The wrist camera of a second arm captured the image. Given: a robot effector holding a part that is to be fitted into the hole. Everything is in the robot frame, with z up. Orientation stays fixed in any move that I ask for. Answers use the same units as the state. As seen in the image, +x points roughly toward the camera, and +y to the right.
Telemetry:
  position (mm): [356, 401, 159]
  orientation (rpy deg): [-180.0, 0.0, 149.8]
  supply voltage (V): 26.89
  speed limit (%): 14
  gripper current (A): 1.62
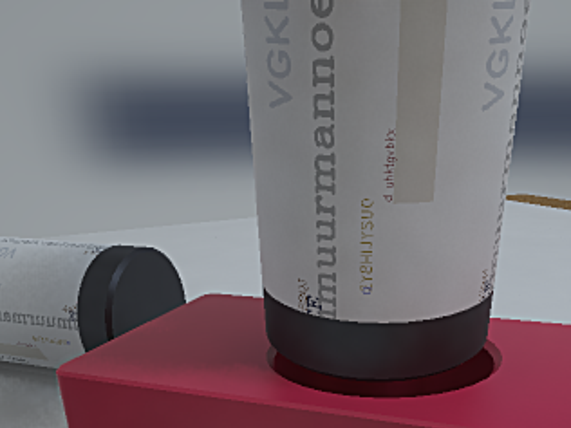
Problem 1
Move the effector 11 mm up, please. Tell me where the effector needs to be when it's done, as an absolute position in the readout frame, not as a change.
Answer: [356, 401, 170]
